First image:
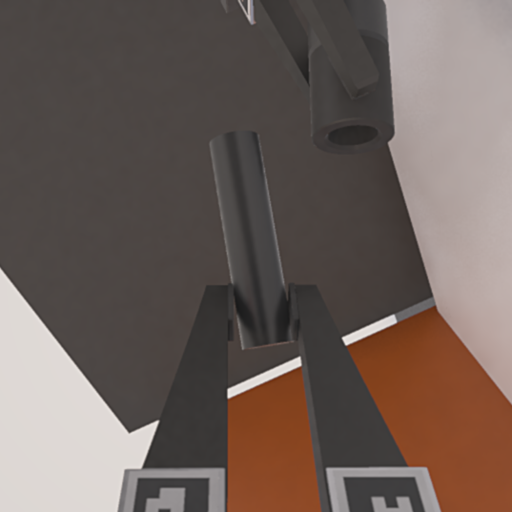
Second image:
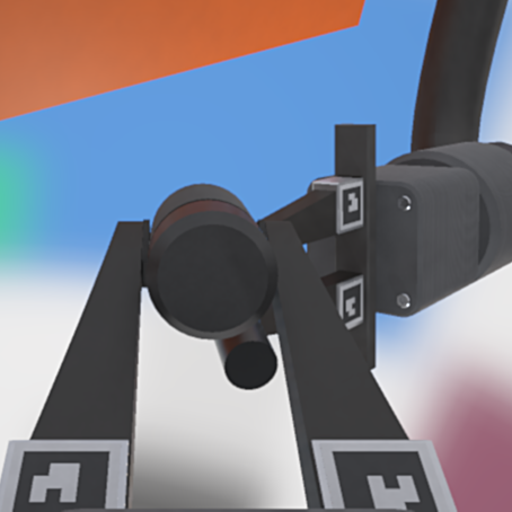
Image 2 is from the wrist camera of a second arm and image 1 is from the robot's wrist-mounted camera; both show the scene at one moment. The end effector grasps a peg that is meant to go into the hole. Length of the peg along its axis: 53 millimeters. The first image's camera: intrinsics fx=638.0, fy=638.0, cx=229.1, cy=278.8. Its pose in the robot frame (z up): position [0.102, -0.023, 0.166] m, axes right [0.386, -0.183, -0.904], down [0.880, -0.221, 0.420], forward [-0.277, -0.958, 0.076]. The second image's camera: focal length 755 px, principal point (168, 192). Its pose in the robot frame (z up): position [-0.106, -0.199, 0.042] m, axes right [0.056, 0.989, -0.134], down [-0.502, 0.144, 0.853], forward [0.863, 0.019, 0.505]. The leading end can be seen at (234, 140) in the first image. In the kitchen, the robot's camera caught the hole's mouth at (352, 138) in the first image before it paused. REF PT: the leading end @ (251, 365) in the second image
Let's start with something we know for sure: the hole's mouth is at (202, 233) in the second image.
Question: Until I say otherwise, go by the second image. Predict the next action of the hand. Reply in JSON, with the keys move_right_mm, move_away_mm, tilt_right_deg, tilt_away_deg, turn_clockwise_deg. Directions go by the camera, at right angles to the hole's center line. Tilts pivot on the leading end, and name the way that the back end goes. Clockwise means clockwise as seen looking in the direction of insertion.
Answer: {"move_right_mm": -2.7, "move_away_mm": -34.1, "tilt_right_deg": 3, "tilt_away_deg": 10, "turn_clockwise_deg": 0}
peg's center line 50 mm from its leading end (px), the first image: (266, 334)
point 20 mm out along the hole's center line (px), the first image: (356, 207)
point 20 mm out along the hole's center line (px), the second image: (198, 218)
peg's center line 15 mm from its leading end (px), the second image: (239, 336)
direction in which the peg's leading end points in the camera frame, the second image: [0.10, 0.28, -0.96]
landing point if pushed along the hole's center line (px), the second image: (253, 374)
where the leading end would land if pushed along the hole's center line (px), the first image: (233, 120)
